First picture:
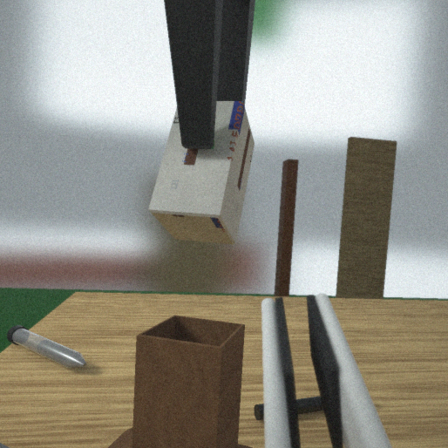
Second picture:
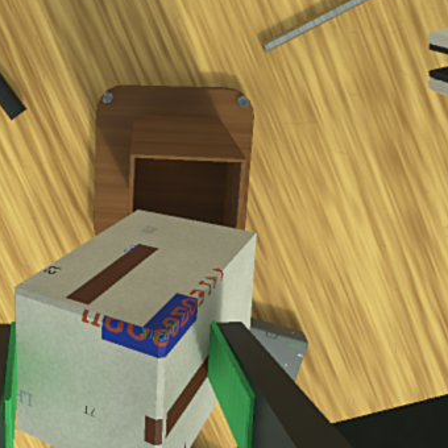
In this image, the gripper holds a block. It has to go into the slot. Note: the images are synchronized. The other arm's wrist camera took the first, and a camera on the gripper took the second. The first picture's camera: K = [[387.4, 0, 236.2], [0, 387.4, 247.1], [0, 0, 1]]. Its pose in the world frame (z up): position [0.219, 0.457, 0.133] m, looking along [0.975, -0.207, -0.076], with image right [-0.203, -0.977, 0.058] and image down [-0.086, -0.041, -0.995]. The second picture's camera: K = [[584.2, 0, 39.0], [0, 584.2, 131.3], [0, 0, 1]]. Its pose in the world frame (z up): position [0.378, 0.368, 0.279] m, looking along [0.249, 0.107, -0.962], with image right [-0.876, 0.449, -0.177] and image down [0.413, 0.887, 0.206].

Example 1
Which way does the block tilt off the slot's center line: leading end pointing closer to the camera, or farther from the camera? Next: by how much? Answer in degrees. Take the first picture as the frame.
closer, 23 degrees
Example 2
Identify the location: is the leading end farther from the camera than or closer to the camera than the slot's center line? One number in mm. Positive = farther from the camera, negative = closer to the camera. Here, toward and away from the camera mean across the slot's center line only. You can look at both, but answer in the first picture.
1.5
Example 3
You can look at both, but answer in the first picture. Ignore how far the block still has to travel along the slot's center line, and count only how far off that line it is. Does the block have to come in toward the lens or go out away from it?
in
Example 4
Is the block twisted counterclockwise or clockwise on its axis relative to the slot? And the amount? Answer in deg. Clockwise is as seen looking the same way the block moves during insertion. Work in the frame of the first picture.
counterclockwise, 1 degree
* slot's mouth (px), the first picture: [194, 329]
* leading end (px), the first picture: [194, 229]
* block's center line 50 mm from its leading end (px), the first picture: [215, 138]
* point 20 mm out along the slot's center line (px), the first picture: [196, 286]
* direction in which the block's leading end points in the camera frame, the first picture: [-0.17, 0.93, -0.32]
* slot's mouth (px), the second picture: [184, 209]
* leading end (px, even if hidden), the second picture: [192, 276]
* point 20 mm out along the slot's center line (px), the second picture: [188, 230]
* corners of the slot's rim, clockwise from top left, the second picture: [134, 157], [241, 162], [234, 261], [130, 253]
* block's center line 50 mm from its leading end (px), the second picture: [105, 364]
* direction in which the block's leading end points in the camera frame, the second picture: [0.57, -0.16, 0.81]
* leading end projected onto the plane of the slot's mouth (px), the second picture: [182, 217]
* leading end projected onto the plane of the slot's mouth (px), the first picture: [189, 328]
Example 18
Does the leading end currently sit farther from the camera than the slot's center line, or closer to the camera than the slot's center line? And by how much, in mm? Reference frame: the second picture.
farther, 2.7 mm
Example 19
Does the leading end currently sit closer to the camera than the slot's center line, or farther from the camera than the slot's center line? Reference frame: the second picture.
farther
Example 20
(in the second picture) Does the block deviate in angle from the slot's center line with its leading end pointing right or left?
right
